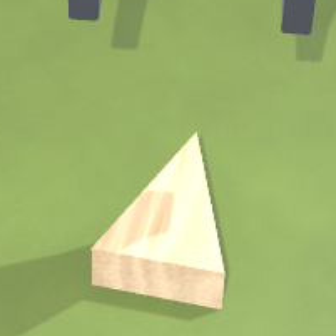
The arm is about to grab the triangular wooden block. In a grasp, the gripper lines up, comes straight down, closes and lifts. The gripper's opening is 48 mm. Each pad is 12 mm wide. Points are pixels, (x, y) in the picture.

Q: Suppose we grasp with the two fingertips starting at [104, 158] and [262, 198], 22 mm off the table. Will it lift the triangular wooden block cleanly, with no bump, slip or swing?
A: No.
